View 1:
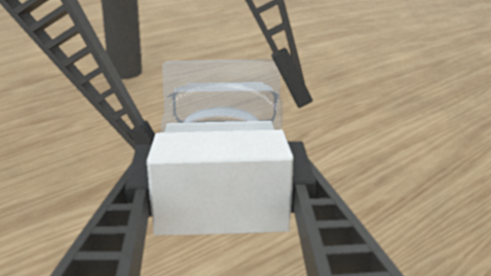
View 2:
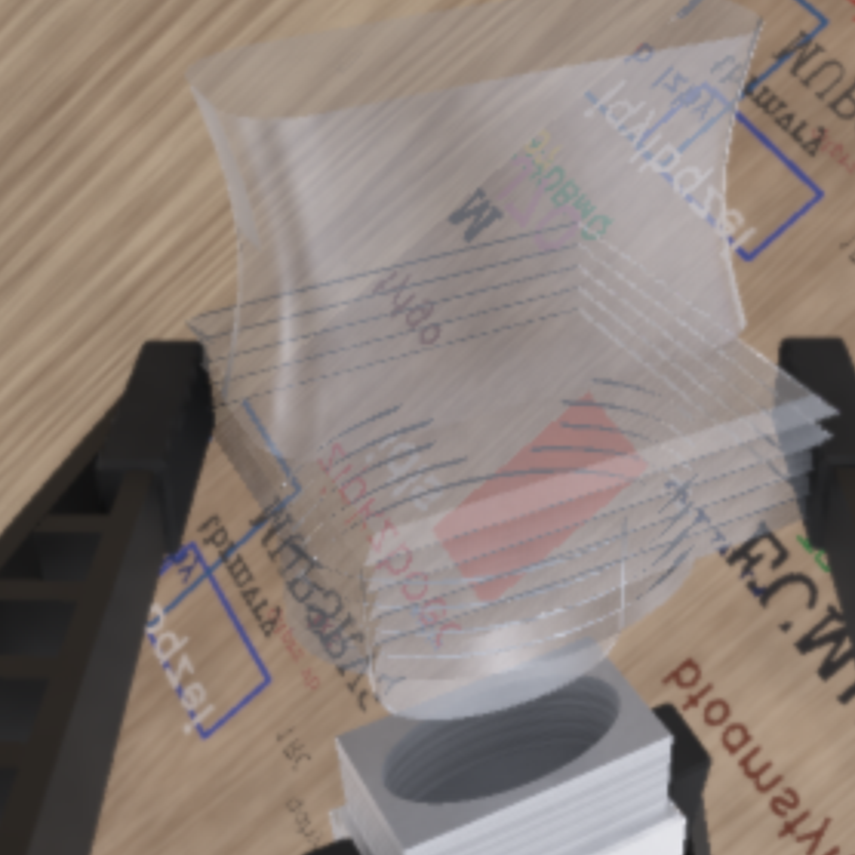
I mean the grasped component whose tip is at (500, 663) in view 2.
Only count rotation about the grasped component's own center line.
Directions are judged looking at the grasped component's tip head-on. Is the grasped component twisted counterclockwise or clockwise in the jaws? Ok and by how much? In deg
27.2° clockwise
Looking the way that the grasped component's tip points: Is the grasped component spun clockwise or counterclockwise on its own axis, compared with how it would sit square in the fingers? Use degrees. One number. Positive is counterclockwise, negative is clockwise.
+27.2
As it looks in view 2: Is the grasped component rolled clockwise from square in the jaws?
No
